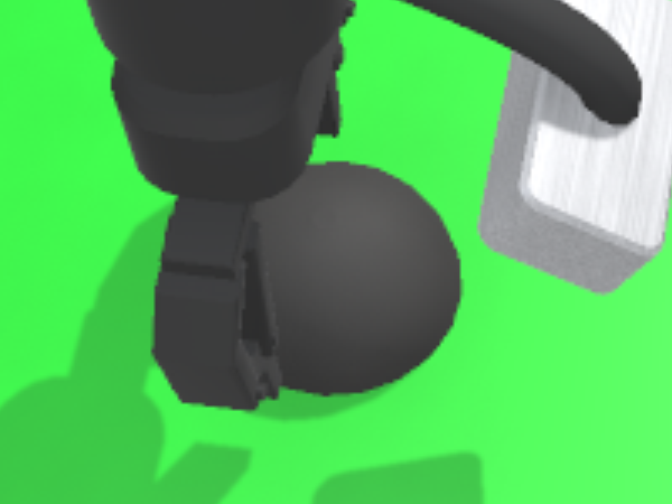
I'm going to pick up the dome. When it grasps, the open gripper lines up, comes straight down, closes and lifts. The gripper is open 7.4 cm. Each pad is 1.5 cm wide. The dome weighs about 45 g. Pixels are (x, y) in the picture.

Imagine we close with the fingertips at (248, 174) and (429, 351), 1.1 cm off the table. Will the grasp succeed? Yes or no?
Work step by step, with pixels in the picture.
Way in: clear.
The fingers overlap it by 2.2 cm from their tips.
Width at the pads: 6.1 cm
Once gripped, the pads press on it about 20° from head-on.
Weight: about 45 g
Center of mass: (333, 261), 0.1 cm horizontally from the middle of where it's gripped
The pads can hold that.
Answer: Yes
